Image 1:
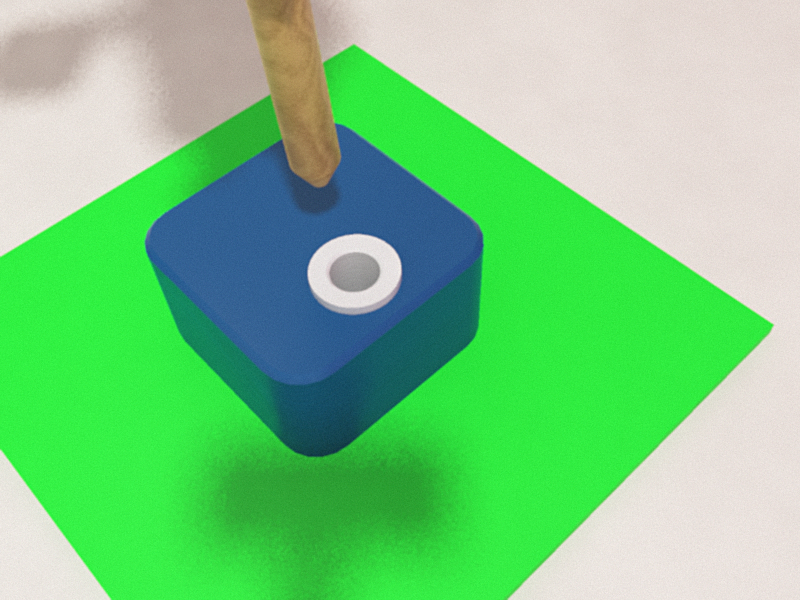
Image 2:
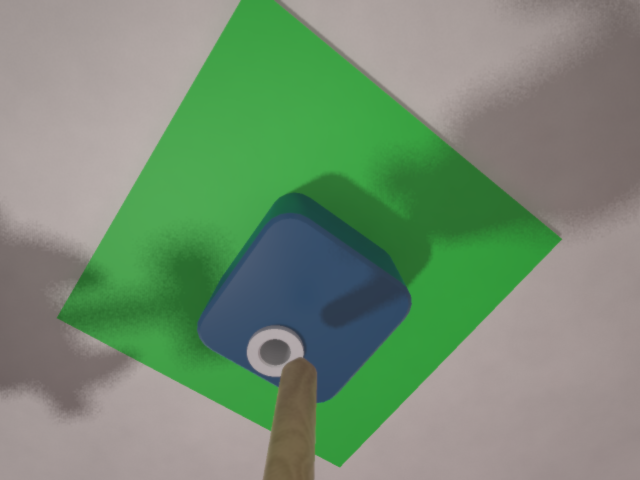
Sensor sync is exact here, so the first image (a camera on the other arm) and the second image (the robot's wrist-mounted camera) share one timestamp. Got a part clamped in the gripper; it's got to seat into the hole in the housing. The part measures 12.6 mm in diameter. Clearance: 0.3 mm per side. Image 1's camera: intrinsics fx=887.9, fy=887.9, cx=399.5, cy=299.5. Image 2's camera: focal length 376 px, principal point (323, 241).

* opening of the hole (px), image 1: (354, 270)
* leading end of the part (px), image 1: (319, 180)
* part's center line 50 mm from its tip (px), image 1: (280, 10)
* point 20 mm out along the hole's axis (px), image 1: (348, 217)
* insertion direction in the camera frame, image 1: [0.04, 0.60, 0.80]
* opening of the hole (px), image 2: (275, 353)
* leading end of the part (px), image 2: (300, 362)
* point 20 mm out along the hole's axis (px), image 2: (270, 385)
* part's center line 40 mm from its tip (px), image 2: (291, 450)
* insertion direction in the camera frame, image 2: [-0.03, -0.33, 0.94]
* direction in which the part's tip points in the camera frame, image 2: [0.00, -0.28, 0.96]
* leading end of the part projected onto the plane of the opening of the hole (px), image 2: (301, 333)
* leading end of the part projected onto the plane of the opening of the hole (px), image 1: (327, 232)

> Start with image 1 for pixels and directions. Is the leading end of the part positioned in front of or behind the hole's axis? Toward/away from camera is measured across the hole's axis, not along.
behind

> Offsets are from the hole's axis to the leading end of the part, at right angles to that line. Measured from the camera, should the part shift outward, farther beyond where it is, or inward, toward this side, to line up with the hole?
Inward

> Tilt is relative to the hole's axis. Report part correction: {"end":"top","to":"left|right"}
{"end":"top","to":"right"}

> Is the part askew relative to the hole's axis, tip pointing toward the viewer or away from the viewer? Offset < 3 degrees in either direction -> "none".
none

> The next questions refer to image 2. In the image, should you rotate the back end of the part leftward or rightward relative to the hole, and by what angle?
Rightward, 2°

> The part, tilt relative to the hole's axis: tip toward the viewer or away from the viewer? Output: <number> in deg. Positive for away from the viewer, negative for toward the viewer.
2

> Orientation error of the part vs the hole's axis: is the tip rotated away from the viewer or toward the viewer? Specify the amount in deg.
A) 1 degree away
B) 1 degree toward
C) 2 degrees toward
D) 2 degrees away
D
